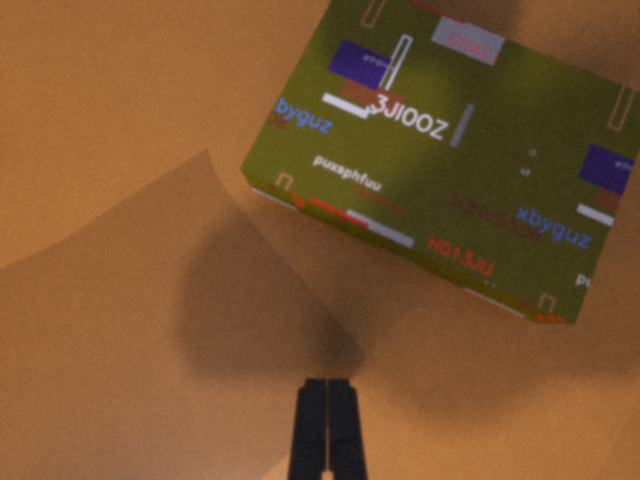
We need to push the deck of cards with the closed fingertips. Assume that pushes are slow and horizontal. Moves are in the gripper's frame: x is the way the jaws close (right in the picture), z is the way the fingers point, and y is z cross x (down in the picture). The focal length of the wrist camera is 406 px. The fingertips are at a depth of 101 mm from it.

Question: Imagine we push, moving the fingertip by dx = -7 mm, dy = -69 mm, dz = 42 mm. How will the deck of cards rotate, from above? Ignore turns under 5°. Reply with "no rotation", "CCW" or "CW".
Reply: CW
